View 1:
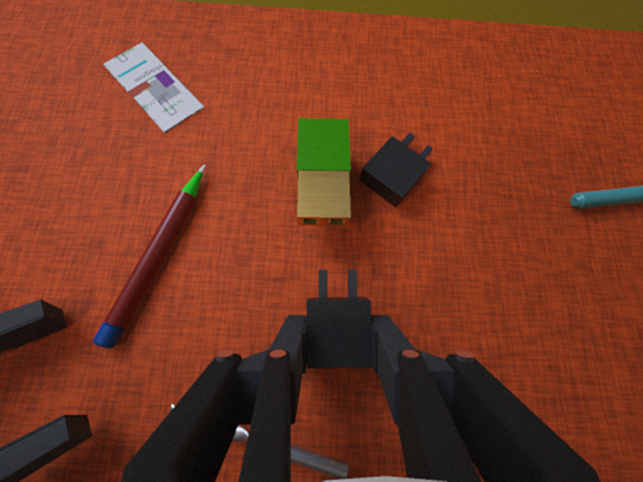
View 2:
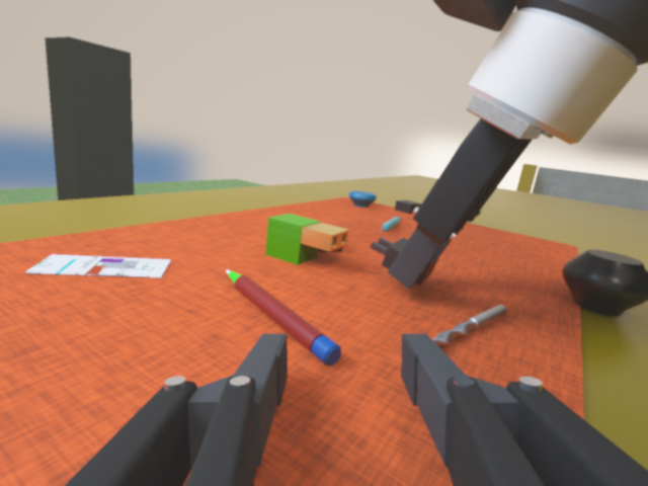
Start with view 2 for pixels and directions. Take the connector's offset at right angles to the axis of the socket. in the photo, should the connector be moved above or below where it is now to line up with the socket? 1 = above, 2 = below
2
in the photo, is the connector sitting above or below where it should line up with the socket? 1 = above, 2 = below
1
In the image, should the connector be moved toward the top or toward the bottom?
Bottom
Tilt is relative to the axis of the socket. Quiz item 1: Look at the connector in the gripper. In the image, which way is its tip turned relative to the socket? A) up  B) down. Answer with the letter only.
A
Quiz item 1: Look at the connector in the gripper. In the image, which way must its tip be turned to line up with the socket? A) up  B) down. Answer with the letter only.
B
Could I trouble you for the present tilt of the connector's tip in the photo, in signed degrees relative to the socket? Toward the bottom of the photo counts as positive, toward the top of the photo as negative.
-12°
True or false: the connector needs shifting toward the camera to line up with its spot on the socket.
True
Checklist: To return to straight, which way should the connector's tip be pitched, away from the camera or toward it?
The tip should be pitched 4° away from the camera.
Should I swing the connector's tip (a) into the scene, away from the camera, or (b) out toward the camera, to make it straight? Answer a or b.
a
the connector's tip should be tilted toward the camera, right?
no
